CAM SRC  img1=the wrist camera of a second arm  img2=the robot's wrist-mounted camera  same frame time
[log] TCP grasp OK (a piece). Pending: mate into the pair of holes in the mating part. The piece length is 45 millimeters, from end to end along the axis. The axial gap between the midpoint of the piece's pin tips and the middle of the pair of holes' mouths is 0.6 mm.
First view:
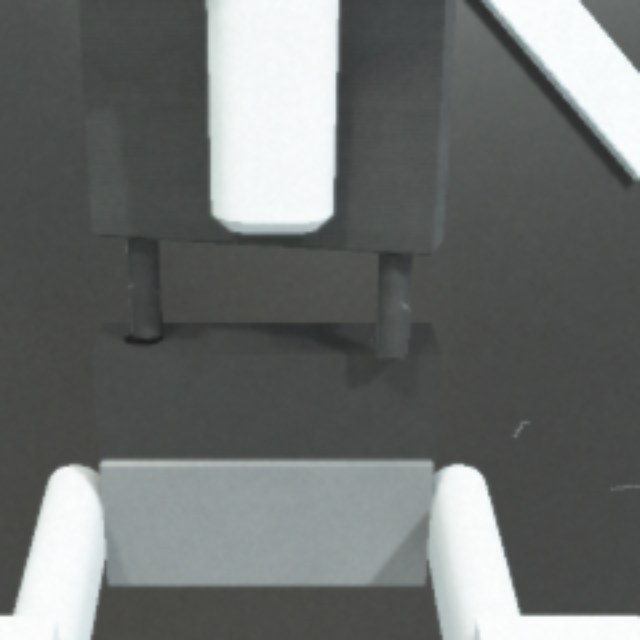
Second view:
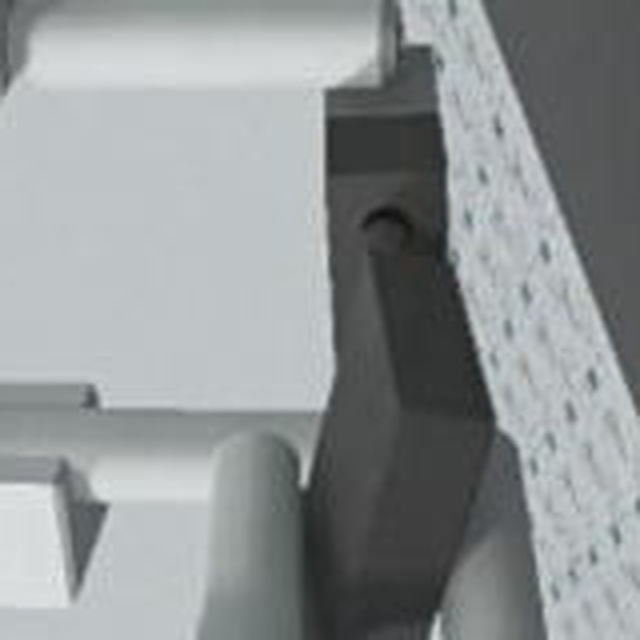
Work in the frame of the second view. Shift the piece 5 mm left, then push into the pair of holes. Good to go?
Not yet. That move goes the wrong way. Swing the piece's rear end 4 deg left, pivoting on its leading end. Roll it 16 deg counterclockwise, as seen from its rear end. Shift the piece 5 mm right. Then push it straight in.
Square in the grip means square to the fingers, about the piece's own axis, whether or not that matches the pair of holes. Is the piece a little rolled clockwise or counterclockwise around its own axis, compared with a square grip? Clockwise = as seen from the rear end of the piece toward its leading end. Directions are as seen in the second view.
clockwise
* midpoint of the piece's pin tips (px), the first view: [266, 347]
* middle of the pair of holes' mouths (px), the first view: [266, 338]
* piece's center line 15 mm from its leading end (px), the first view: [266, 235]
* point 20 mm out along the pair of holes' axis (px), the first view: [266, 194]
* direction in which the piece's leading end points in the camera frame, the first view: [0.00, 0.91, 0.42]
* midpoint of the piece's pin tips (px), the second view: [345, 378]
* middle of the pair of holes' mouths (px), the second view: [393, 373]
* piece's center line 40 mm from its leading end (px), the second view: [379, 596]
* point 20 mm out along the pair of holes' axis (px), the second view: [398, 473]
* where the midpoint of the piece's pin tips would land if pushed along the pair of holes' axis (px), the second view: [345, 375]
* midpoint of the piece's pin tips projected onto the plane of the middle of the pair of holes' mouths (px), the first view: [266, 351]
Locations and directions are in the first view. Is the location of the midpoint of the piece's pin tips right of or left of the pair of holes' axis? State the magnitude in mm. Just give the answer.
0 mm
